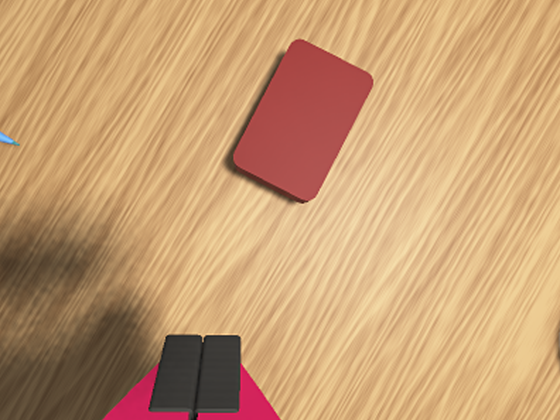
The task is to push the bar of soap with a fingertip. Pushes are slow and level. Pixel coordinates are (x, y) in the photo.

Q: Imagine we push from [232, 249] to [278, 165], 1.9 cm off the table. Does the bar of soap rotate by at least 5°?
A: No
